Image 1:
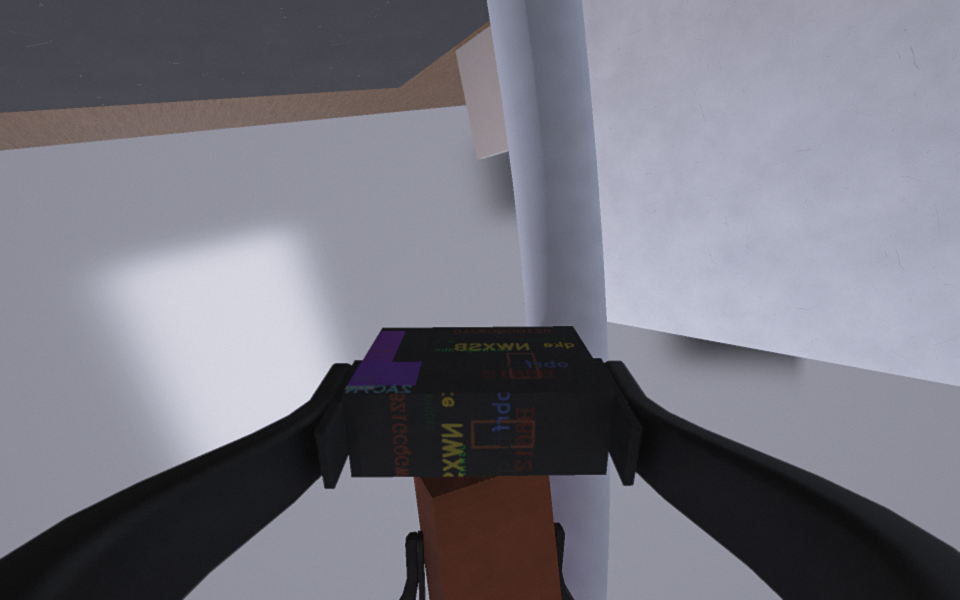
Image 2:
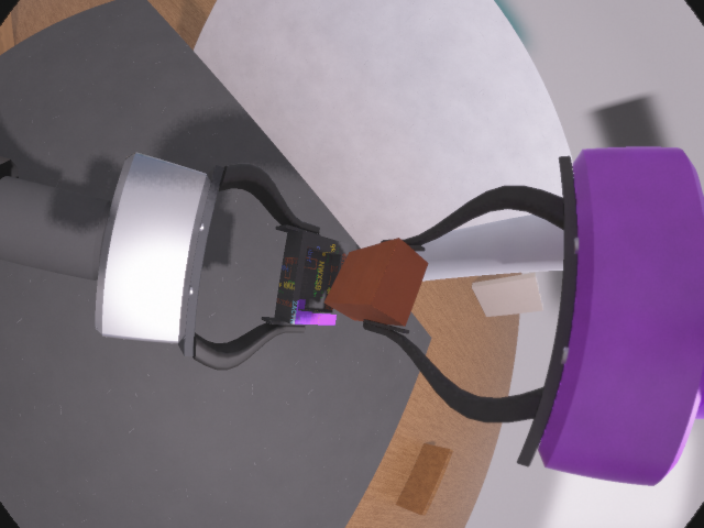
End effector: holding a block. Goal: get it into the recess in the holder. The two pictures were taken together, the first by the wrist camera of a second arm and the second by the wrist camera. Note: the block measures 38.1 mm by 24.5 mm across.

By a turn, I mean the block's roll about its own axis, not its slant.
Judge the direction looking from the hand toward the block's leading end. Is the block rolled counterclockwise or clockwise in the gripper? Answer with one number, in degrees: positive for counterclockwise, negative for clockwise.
-18

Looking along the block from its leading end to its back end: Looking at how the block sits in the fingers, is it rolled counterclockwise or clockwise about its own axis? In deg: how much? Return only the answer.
counterclockwise, 18 deg

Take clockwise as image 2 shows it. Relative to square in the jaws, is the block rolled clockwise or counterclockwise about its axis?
clockwise

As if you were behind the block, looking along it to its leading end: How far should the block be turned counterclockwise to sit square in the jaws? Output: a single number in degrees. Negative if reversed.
18
